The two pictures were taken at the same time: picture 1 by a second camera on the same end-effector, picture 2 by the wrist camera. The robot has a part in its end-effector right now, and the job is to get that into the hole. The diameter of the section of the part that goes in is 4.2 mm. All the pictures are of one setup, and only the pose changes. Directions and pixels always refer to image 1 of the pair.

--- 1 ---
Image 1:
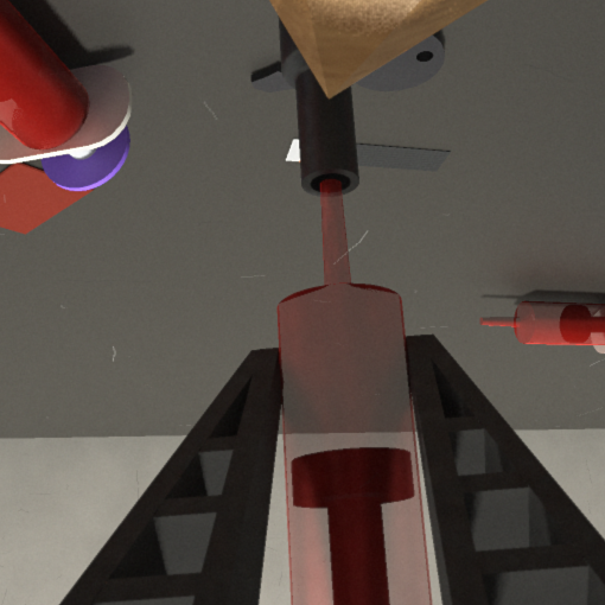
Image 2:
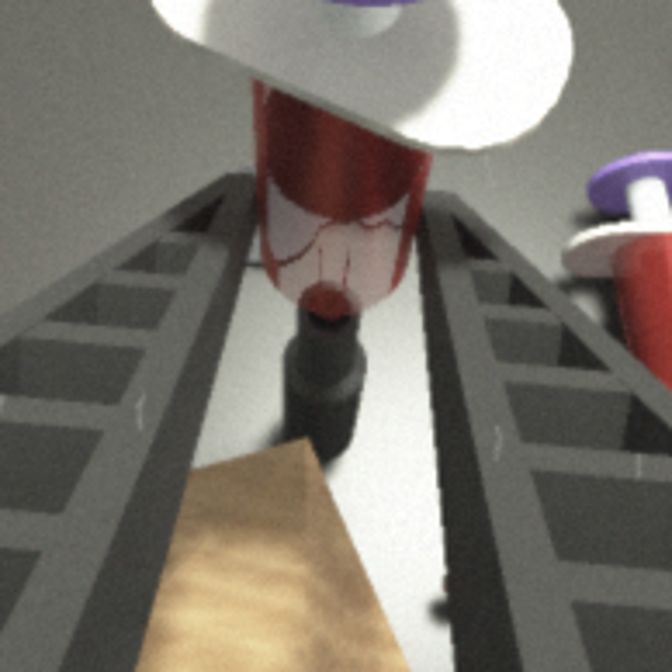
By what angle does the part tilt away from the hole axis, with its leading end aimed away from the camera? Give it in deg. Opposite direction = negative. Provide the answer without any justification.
0
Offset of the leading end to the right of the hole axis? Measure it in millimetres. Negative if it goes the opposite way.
0
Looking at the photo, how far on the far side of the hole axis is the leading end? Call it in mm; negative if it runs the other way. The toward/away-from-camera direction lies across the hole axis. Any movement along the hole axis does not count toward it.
0
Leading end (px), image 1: (330, 184)

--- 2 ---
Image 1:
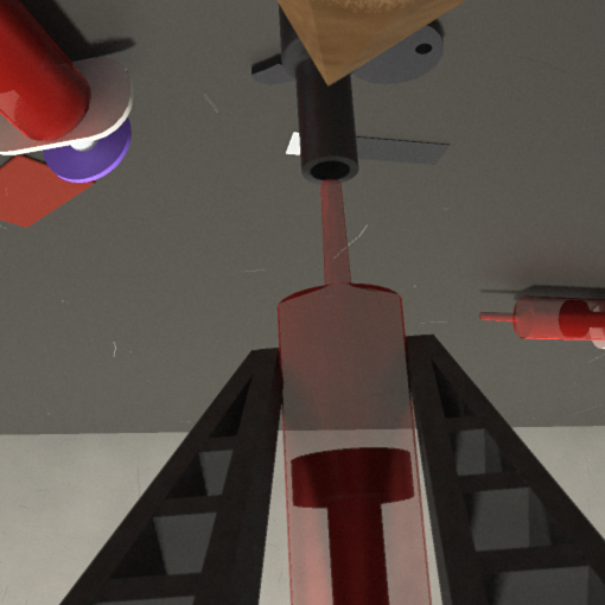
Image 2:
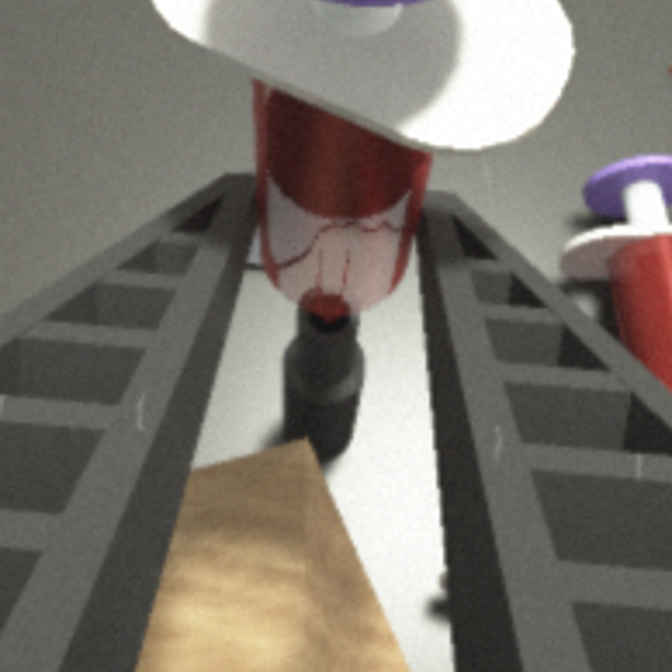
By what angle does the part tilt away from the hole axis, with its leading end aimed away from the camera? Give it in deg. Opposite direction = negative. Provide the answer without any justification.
0
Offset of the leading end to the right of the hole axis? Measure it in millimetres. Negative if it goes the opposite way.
0
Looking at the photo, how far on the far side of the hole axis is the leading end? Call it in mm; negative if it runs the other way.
-1
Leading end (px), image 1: (330, 184)

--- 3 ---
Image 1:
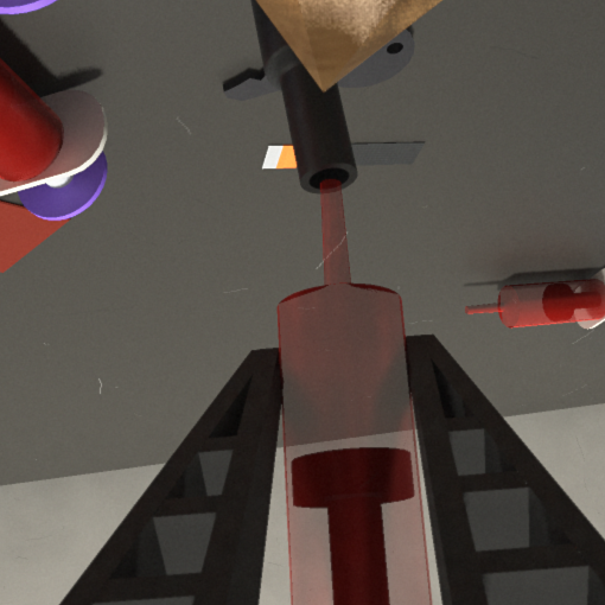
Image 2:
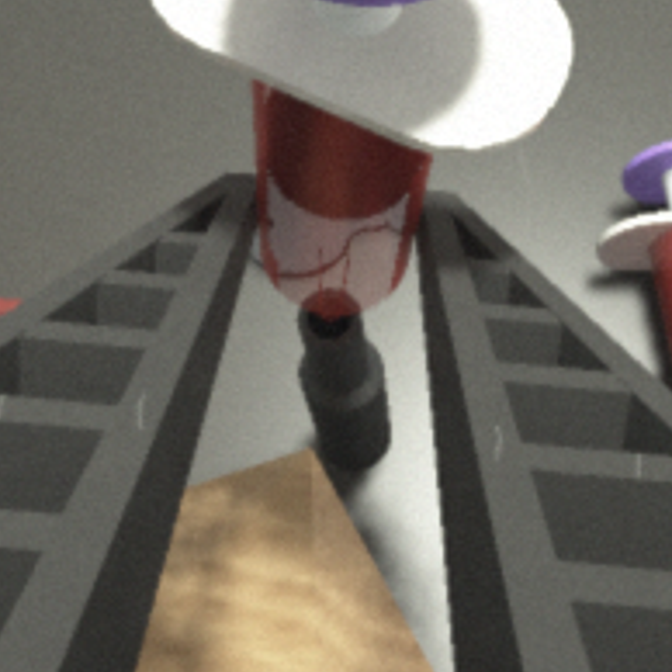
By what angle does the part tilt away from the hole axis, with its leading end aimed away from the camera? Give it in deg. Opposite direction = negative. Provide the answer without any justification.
0
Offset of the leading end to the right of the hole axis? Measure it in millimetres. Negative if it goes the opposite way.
0
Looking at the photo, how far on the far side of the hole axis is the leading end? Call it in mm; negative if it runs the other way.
1
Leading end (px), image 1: (330, 184)

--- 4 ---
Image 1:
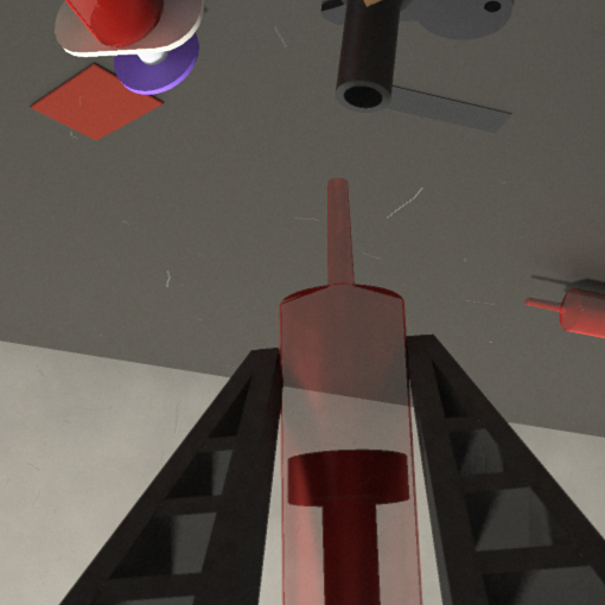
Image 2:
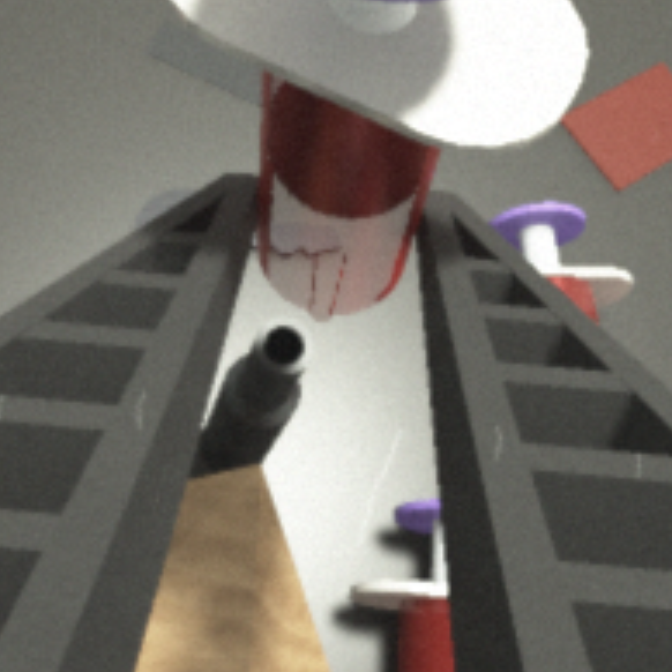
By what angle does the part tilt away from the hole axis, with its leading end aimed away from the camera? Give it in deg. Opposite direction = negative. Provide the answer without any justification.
1
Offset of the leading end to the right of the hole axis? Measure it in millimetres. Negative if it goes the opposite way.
-3
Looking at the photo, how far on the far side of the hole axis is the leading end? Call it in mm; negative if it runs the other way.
0
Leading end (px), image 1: (337, 182)

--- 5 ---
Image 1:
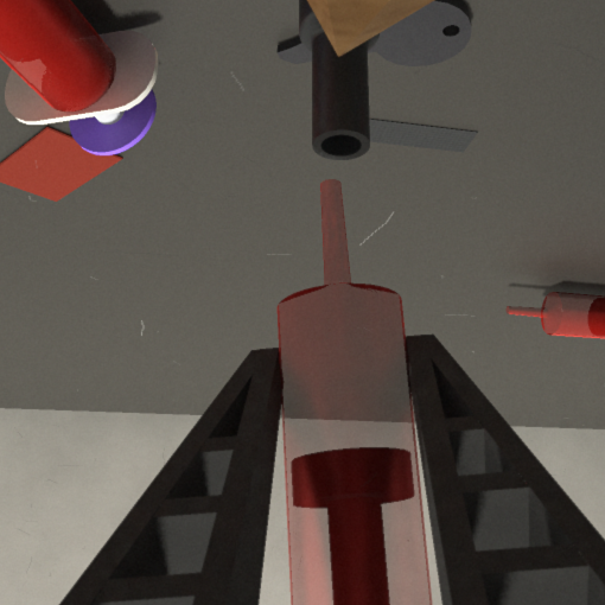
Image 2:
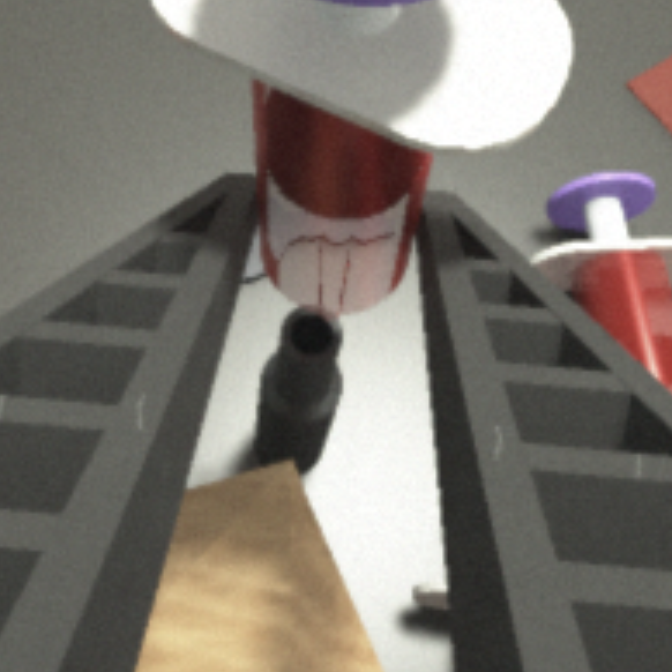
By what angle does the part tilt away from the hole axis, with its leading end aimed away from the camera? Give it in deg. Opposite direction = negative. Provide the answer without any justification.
0
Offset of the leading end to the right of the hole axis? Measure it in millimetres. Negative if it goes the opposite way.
-2
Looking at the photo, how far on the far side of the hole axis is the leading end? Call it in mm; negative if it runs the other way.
2
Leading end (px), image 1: (330, 184)
